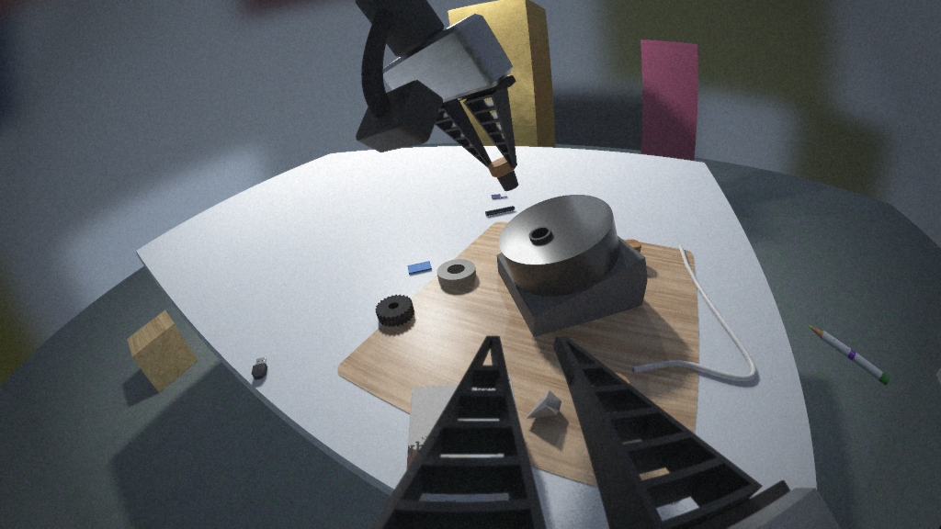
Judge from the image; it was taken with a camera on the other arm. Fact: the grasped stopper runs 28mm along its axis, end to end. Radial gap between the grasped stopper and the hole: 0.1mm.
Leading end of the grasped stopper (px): (511, 187)
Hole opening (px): (539, 232)
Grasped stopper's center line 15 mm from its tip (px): (505, 173)
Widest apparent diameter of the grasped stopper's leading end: 16 px
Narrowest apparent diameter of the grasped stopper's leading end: 5 px
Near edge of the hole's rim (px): (541, 237)
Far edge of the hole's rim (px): (538, 228)
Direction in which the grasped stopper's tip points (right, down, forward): [0.43, 0.77, 0.47]
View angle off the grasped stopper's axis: 70°
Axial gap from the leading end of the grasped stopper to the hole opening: 53.5 mm
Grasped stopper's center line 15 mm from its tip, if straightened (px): (505, 173)
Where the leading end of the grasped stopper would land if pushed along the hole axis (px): (528, 231)
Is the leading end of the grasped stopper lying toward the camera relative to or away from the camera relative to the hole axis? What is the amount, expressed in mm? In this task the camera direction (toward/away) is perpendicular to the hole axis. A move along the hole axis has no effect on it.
10.4 mm away
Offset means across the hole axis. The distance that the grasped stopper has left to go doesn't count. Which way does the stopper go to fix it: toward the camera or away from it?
Toward the camera, 10.4 mm.
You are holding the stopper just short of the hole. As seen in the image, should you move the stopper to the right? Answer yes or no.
Yes
